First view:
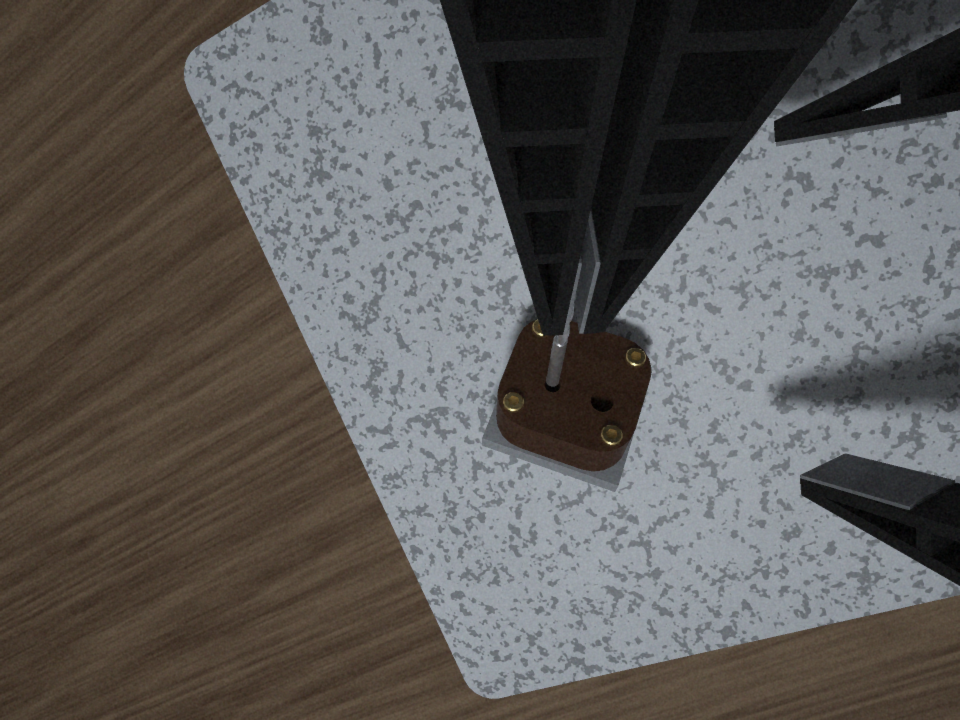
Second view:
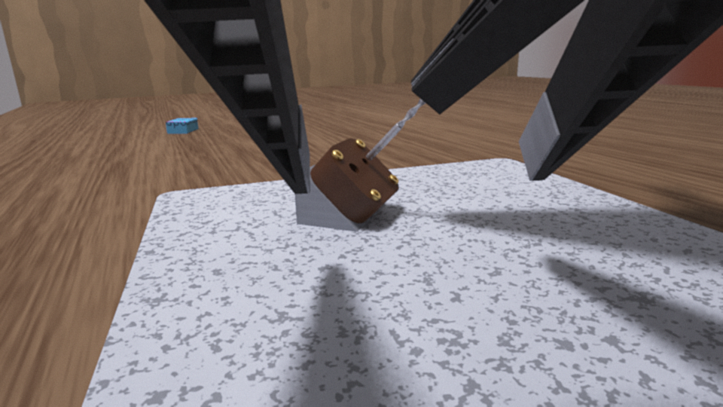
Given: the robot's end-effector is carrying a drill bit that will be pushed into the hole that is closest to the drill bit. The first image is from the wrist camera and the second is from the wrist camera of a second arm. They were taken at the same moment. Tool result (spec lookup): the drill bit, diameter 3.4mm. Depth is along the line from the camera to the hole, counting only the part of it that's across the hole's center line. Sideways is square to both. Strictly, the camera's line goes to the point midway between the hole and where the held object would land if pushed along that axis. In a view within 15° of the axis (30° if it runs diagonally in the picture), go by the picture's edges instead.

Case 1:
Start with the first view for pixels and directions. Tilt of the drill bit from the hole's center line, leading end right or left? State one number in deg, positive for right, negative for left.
0
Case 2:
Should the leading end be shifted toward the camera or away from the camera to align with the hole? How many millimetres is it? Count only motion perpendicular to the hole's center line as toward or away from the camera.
0.0 mm
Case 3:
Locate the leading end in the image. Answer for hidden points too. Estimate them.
(552, 381)
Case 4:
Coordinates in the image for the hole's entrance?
(552, 385)
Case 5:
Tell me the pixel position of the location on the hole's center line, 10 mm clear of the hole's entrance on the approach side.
(556, 367)
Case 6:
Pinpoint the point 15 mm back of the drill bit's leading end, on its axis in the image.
(557, 354)
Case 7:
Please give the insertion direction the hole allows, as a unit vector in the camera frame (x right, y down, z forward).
[0.00, 0.47, 0.88]
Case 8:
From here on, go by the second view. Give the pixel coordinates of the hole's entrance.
(365, 161)
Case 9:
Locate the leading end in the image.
(368, 158)
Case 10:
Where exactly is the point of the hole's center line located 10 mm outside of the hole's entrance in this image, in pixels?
(378, 147)
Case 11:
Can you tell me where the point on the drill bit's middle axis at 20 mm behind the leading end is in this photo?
(395, 129)
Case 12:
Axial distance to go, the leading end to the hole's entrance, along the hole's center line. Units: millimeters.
2.2 mm
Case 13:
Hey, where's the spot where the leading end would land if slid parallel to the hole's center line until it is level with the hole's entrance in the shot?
(365, 161)
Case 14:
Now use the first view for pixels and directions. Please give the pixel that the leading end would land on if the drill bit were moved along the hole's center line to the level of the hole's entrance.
(551, 384)
